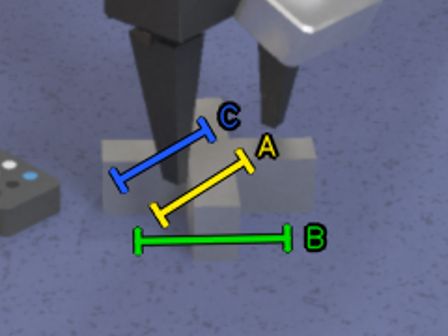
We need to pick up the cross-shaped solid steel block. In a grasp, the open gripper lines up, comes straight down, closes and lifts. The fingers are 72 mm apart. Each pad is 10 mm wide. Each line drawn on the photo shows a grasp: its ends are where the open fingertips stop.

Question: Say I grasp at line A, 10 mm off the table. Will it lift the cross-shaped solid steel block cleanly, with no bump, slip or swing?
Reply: Yes
